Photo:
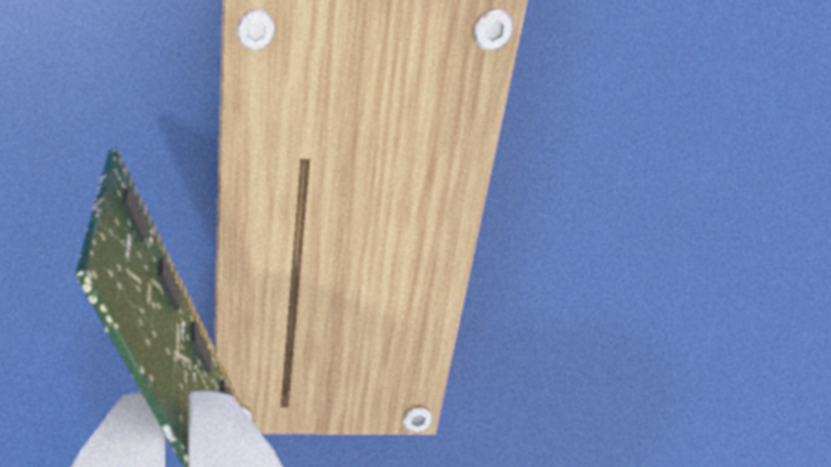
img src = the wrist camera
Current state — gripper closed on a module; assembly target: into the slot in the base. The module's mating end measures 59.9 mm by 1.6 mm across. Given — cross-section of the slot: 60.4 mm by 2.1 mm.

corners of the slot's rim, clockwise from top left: (299, 161), (310, 161), (289, 405), (280, 405)
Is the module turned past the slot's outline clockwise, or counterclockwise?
counterclockwise
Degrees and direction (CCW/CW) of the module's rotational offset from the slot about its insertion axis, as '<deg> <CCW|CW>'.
24 CCW
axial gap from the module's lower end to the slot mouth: 17 mm
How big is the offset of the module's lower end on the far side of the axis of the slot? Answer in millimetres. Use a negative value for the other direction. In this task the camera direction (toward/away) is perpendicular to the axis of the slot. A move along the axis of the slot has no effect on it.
-14
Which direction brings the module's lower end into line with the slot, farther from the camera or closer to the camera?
farther
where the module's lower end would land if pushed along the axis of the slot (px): (181, 251)
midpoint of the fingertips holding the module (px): (177, 399)
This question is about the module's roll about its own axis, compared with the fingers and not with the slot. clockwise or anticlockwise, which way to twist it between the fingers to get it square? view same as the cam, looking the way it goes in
clockwise
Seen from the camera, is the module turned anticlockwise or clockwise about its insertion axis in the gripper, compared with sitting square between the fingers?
Anticlockwise
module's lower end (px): (181, 288)
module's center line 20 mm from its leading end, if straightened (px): (180, 341)
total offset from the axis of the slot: 26 mm
